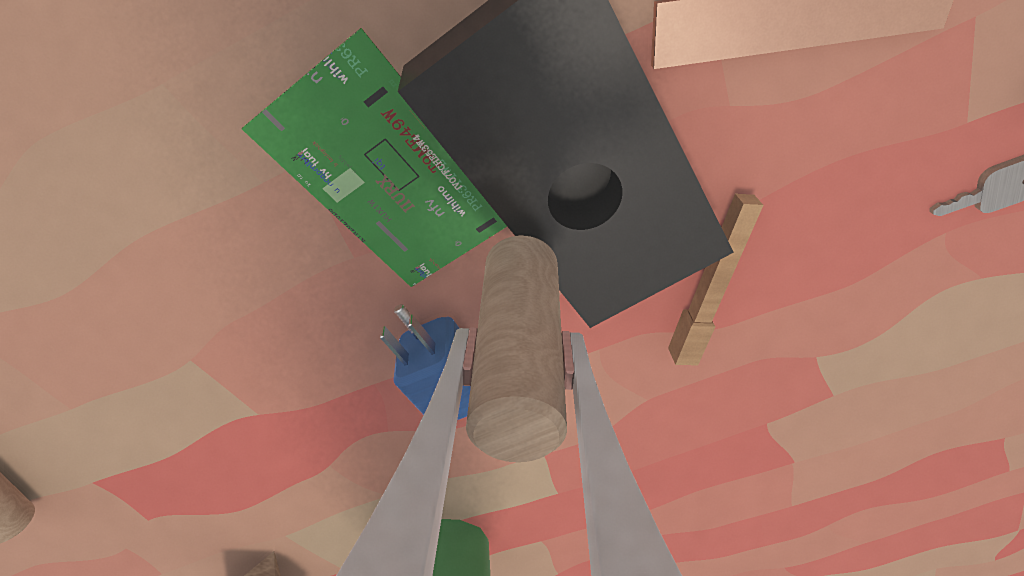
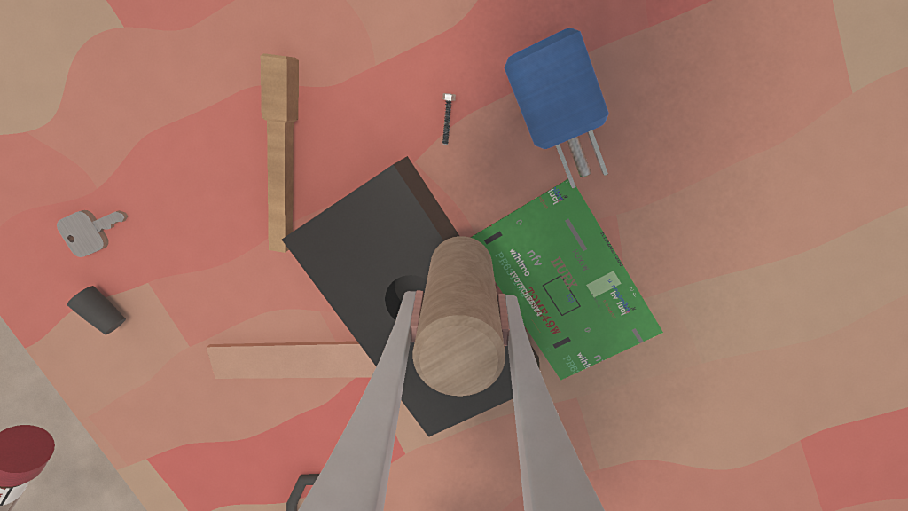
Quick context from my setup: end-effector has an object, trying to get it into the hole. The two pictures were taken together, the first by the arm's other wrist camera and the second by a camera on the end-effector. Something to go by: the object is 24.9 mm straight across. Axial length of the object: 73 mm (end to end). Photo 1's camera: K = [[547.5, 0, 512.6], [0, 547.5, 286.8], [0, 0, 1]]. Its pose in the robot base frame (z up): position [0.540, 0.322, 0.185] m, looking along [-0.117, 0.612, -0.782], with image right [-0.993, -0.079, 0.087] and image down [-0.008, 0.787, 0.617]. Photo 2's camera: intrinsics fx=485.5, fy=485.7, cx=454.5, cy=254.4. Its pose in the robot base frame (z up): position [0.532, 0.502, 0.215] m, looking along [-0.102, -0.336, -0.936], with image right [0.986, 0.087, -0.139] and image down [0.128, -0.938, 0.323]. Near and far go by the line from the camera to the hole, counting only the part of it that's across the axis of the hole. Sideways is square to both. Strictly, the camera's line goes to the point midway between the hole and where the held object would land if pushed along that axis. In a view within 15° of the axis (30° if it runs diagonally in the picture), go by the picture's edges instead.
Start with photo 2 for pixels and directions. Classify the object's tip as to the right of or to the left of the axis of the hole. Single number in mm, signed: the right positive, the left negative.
11.8
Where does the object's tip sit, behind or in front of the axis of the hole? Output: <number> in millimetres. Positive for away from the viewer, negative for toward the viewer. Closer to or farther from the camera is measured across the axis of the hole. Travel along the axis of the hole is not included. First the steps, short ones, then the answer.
Photo 2: tip at [461, 263], hole at [413, 302]
Photo 1: tip at [521, 262], hole at [585, 197]
Let g be the gap along the axis, d the offset away from photo 2's camera, and s the offset to the right in photo 2
s ≈ 11.8 mm
In photo 2 it looks -22.7 mm out along the axis: 0.46 g + 0.88 d - 0.05 s = -22.7
In photo 1 it looks 12.4 mm out along the axis: 0.52 g - 0.59 d - 0.61 s = 12.4
Solving: g = 5.8 mm, d = -28.1 mm
So: -28.1
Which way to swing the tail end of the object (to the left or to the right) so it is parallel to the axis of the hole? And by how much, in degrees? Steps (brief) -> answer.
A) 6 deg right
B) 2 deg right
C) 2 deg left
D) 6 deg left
Tip at [461, 263]
50 mm back along its center line: [459, 320]
If it were straight, that would be at [440, 318]
The difference has a component of 17.8 px to the right
At about 3.22 px/mm, that's 17.8 / 3.22 = 5.5 mm
Its tail end leans asin(5.5 / 50) = 6° that way, so its tip points to the left
So: D
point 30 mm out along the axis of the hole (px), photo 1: [604, 248]
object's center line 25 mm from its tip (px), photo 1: [520, 309]
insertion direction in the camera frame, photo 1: [-0.09, -0.62, 0.78]
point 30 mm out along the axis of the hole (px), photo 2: [395, 334]
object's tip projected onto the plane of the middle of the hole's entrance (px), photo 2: [463, 259]
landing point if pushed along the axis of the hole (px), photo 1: [520, 253]
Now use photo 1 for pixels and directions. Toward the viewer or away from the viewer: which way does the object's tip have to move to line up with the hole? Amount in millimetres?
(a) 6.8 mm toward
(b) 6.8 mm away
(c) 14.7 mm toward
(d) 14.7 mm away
c
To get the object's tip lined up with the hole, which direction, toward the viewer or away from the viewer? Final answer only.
toward
